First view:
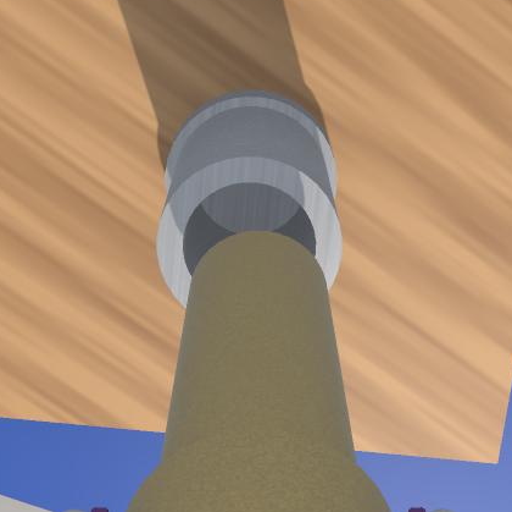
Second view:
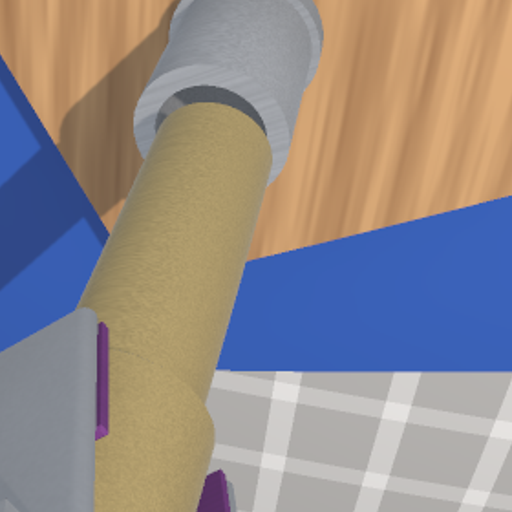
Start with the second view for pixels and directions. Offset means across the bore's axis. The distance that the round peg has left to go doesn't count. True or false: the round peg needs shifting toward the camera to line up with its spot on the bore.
False
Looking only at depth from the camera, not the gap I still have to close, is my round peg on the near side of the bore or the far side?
It's on the near side.
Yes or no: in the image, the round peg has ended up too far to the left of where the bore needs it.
No
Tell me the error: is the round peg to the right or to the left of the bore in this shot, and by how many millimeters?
To the right, 1.7 millimeters
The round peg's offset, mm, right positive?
1.7 mm
